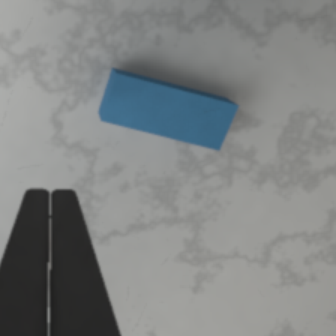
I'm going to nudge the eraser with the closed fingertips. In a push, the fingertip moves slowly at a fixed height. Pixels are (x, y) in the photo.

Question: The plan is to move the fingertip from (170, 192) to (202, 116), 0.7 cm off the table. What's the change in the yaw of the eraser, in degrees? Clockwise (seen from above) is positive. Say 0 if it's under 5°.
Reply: -29
